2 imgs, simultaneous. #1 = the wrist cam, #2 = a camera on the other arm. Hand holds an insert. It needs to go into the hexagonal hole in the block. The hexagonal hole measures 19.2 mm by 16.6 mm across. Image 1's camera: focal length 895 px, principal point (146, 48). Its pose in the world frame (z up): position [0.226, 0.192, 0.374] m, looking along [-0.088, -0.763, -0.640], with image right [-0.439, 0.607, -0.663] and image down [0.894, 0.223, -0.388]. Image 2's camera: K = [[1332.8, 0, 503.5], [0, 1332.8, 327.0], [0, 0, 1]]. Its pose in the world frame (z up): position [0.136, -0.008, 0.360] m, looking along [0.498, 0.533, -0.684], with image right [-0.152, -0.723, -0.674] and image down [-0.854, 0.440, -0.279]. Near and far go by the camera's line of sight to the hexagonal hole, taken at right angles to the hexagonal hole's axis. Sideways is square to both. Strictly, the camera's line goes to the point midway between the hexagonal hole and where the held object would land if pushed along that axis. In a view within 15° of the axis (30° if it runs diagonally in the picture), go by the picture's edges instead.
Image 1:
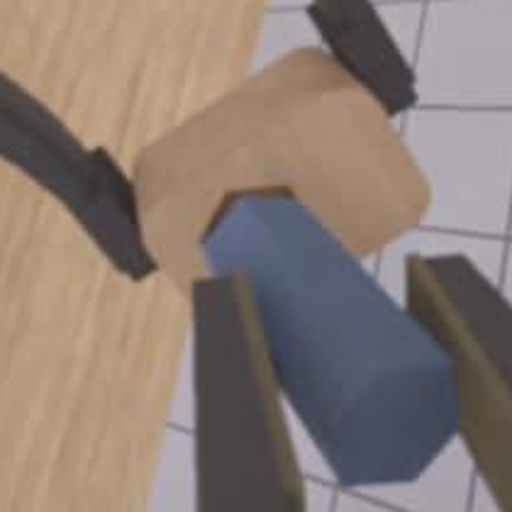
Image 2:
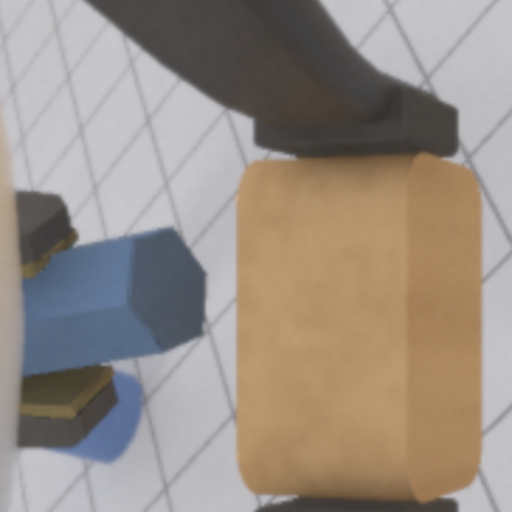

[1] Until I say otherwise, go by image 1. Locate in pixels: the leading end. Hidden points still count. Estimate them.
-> (258, 246)
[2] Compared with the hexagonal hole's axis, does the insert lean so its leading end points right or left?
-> left
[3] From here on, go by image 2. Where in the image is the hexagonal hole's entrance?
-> (288, 284)
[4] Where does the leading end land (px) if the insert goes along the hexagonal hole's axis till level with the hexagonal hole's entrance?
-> (263, 287)
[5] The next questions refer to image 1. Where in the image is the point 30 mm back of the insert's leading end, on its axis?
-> (366, 385)
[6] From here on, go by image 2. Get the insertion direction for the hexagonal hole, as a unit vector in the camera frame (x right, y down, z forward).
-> [0.95, 0.00, -0.30]
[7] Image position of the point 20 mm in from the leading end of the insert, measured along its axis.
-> (53, 309)
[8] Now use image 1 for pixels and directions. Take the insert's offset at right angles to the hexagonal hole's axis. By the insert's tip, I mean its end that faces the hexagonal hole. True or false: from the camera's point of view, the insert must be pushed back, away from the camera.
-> True
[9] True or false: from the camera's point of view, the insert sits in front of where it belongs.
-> True
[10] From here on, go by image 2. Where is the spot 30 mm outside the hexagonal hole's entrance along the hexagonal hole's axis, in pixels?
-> (91, 286)
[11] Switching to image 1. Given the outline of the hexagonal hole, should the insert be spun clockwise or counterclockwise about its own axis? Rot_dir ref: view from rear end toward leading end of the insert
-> counterclockwise
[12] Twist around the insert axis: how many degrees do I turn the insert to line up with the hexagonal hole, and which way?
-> 14°, counterclockwise
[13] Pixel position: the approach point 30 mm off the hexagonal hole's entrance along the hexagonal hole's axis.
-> (312, 354)
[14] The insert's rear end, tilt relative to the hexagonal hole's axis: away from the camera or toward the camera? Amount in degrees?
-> away, 6 degrees
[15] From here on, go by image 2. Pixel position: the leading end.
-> (170, 288)
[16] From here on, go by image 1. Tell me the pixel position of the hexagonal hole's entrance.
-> (258, 235)
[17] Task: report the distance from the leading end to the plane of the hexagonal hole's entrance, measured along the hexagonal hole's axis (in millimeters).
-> 13.4 mm
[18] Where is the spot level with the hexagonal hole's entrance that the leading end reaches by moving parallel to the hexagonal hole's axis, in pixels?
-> (239, 202)
